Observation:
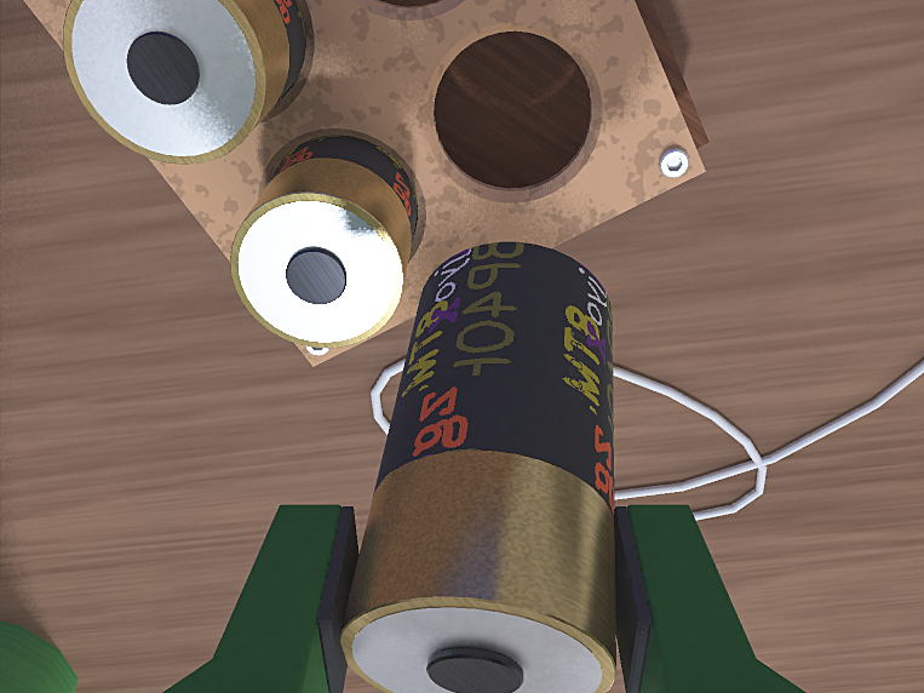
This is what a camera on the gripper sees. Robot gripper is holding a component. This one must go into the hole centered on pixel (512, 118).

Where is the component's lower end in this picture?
(514, 317)
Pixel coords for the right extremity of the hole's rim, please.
(592, 109)
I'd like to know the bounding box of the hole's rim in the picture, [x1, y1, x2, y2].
[433, 33, 592, 193]
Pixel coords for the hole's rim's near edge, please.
(506, 33)
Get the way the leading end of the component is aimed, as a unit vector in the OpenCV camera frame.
[0.10, -0.72, 0.69]
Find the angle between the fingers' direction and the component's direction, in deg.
15°
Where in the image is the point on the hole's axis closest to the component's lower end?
(522, 205)
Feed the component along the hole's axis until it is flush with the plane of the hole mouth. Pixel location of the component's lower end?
(507, 209)
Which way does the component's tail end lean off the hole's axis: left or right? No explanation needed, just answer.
left
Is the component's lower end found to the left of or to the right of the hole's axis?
left
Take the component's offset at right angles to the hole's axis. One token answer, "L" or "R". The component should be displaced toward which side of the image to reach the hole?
R
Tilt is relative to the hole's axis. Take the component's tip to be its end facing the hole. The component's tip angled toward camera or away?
toward
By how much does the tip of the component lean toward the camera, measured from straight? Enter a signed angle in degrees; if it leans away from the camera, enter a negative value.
13°
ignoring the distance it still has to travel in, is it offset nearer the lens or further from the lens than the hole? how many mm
further from the lens, 20.0 mm
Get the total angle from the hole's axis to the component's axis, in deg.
15°
